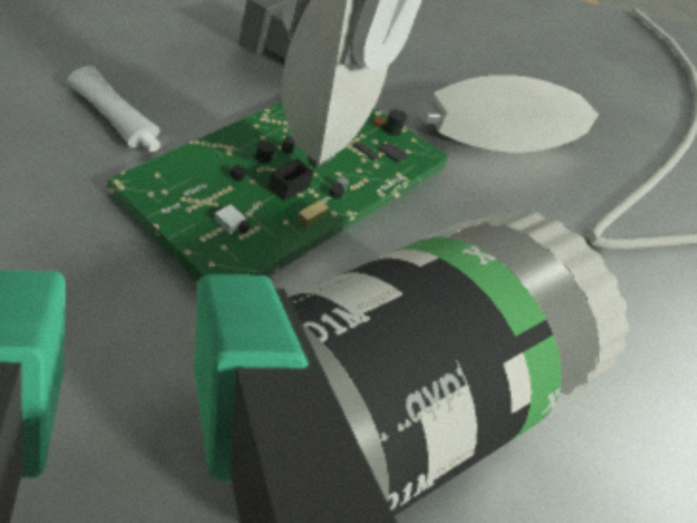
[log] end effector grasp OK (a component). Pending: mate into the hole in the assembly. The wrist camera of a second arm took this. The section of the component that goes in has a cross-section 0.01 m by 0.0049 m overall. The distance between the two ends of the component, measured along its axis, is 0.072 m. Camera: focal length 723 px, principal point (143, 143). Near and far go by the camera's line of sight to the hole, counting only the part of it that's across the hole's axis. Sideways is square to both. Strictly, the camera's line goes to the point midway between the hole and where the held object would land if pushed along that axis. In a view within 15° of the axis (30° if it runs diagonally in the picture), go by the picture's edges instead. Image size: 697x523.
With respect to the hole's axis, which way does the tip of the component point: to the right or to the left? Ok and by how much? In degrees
Right, 6°
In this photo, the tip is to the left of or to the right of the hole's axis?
Right
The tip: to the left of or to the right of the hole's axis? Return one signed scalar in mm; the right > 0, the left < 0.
7.7
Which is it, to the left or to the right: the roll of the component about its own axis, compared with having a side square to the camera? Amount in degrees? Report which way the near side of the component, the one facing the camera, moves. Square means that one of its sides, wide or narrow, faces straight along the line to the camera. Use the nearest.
Left, 36°
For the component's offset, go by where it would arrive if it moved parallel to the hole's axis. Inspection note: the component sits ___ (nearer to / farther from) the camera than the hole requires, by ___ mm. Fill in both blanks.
Farther from, 9.5 mm
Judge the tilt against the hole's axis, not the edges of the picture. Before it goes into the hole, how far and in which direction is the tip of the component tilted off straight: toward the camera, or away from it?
7° away from the camera
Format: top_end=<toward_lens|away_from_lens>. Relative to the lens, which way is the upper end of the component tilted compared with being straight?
top_end=toward_lens
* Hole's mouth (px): (293, 171)
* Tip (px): (320, 160)
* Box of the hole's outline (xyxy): [276, 161, 309, 181]
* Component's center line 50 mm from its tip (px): (339, 45)
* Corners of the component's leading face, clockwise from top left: (305, 162), (324, 150), (334, 157), (315, 169)
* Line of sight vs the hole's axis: 51°
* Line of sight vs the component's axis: 45°
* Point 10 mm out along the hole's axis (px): (299, 149)
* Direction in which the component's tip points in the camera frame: [0.05, 0.72, 0.70]
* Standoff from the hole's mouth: 0.9 mm
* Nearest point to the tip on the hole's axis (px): (293, 169)
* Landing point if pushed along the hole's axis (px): (319, 161)
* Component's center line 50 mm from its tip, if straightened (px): (359, 39)
